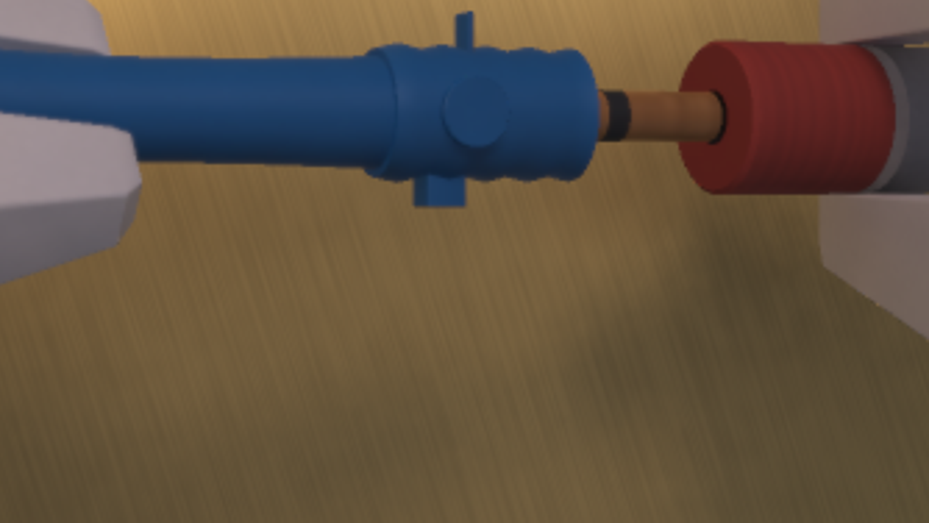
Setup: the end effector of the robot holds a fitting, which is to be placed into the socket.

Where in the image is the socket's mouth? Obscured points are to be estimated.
[712, 117]

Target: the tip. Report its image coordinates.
[709, 116]

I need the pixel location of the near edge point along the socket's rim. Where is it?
[727, 117]

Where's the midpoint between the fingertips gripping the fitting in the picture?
[116, 113]

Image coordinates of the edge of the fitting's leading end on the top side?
[709, 92]

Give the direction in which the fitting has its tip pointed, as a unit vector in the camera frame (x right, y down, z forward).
[0.90, 0.00, 0.43]

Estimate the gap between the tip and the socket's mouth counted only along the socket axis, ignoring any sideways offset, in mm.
2.7 mm

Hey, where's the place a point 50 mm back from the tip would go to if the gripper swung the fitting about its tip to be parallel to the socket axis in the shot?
[50, 108]

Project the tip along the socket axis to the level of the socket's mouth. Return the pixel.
[738, 117]

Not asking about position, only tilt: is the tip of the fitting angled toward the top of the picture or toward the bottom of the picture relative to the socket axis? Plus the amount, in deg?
0 deg

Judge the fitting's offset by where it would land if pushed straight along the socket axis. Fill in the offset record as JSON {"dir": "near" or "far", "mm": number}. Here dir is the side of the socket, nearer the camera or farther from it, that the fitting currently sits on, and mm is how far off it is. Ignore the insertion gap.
{"dir": "near", "mm": 3.8}

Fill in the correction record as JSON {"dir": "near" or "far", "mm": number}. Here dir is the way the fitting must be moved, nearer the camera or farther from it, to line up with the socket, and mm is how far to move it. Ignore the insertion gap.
{"dir": "far", "mm": 3.8}

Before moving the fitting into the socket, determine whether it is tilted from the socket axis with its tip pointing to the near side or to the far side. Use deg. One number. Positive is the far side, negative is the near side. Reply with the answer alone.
0

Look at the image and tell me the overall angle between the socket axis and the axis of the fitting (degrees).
0 deg
